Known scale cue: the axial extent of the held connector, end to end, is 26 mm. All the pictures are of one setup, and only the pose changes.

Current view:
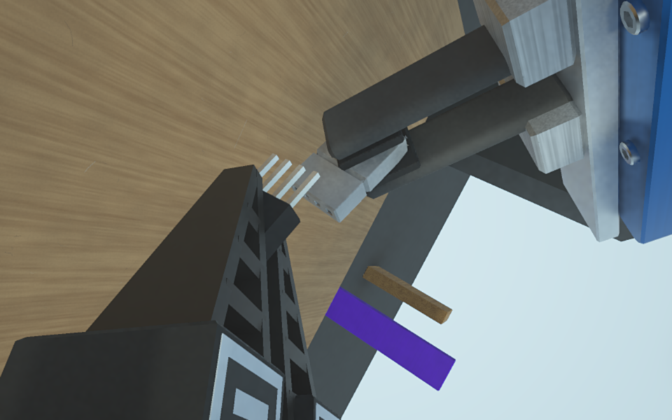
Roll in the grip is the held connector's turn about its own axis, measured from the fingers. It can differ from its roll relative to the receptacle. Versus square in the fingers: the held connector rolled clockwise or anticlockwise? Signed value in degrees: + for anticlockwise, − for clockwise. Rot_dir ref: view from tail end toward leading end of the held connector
+7
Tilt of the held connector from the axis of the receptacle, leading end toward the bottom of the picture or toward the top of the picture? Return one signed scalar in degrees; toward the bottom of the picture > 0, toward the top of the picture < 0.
-4
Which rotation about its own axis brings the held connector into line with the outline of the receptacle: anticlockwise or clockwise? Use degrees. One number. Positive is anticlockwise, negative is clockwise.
-7

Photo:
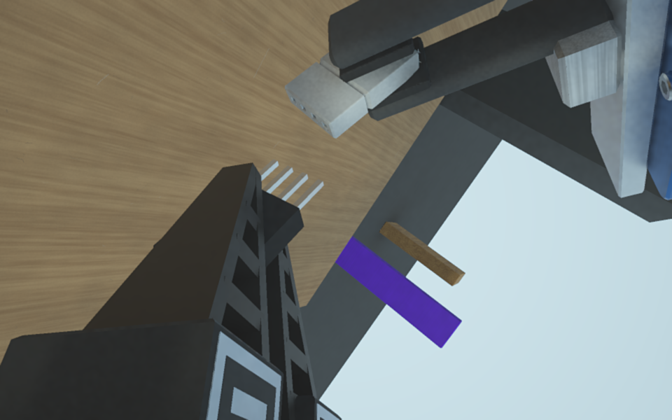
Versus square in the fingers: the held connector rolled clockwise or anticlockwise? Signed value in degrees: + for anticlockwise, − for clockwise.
-1
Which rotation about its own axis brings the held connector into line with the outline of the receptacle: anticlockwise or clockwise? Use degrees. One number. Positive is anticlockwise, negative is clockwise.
-4

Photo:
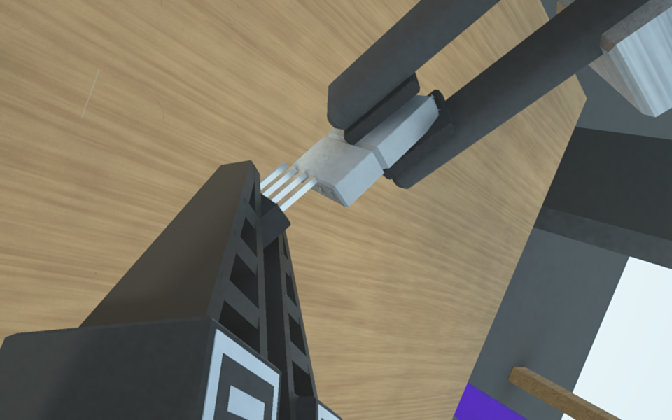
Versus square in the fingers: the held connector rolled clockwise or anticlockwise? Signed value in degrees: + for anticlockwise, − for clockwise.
+20
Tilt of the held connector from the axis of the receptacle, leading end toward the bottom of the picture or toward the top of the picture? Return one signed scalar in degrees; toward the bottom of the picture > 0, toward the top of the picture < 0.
+2
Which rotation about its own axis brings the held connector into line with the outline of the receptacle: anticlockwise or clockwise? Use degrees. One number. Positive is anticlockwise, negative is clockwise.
+1

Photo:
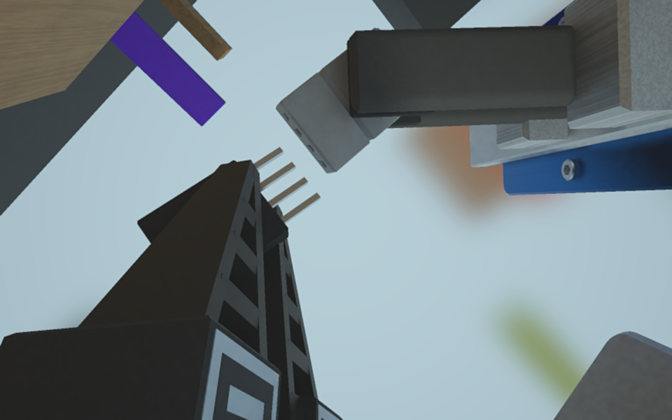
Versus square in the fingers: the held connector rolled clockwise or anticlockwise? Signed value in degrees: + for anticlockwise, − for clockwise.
-23
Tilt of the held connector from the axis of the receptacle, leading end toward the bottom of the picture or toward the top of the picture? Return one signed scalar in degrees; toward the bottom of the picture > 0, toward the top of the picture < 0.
+6
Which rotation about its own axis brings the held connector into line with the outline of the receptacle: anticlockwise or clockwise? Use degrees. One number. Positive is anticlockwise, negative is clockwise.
-23

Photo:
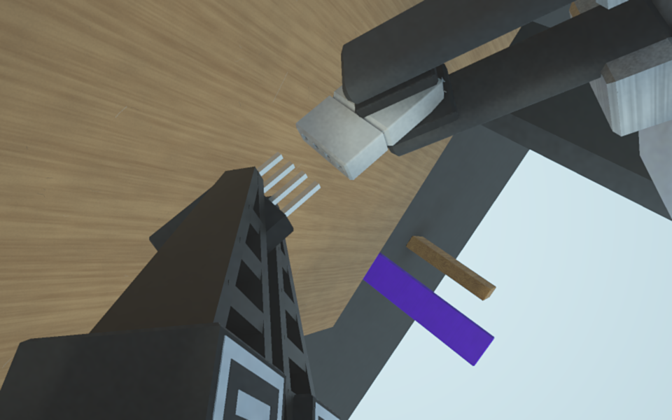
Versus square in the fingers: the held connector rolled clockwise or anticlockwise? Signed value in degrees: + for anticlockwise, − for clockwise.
0
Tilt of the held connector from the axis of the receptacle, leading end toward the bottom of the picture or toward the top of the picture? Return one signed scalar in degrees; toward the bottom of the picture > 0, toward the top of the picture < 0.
0
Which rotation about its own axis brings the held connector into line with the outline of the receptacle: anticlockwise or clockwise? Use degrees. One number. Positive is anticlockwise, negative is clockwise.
0

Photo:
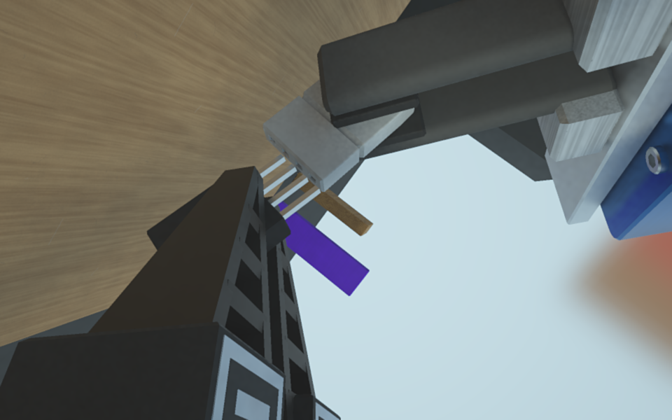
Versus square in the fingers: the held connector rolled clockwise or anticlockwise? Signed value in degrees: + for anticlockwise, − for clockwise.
0
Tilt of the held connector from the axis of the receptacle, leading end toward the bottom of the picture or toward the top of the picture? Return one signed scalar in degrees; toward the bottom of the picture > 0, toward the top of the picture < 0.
+4
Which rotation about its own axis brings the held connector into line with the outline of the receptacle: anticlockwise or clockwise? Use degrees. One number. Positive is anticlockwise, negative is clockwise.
-17

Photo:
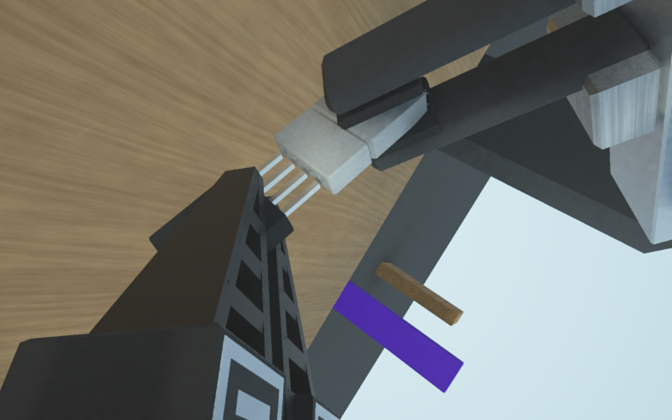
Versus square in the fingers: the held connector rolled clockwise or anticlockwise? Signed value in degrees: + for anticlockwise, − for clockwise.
0
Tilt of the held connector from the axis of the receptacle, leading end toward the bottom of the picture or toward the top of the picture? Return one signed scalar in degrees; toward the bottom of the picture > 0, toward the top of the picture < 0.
0
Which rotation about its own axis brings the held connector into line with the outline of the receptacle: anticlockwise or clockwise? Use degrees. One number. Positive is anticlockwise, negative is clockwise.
0

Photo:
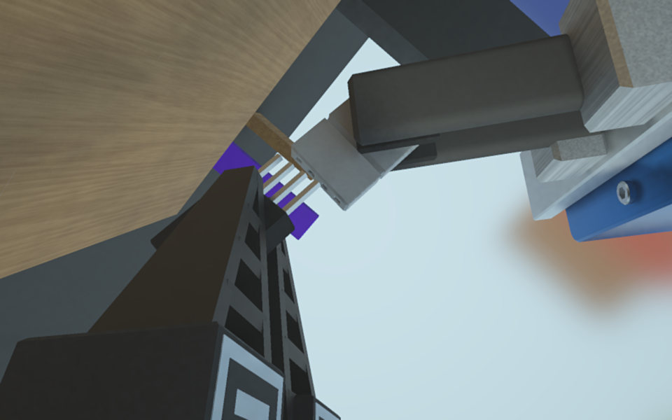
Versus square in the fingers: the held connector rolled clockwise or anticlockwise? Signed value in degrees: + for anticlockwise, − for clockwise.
+3
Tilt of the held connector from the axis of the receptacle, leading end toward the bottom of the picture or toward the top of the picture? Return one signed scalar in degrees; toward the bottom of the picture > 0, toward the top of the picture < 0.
-1
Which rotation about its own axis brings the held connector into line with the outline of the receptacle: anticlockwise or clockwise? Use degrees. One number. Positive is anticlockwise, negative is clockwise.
-30
